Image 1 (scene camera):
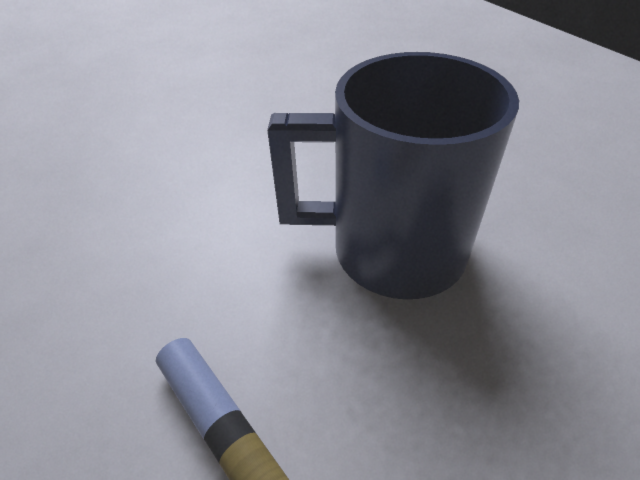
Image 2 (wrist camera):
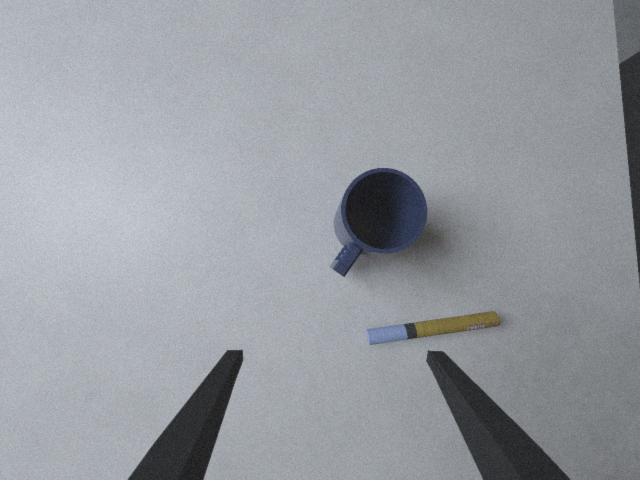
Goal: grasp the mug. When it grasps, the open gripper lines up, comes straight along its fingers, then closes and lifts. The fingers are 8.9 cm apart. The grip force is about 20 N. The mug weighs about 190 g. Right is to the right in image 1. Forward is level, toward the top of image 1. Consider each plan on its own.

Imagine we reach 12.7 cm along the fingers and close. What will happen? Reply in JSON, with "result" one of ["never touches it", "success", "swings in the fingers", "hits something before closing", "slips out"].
{"result": "success"}

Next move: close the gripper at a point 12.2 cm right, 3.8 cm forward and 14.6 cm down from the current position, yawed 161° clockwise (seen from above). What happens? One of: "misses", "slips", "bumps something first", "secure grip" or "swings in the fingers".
misses

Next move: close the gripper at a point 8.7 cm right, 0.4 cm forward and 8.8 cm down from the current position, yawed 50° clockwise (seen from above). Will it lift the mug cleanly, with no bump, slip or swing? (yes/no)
yes

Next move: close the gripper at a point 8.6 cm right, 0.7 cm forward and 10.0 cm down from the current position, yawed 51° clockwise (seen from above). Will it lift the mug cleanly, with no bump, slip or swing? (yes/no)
yes

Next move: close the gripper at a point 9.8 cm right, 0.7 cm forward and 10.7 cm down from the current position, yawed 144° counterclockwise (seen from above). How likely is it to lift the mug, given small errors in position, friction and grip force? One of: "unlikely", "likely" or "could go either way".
likely

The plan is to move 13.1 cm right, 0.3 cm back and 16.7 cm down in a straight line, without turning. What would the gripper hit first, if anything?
The mug

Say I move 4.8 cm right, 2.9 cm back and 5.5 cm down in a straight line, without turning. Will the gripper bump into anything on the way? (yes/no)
no
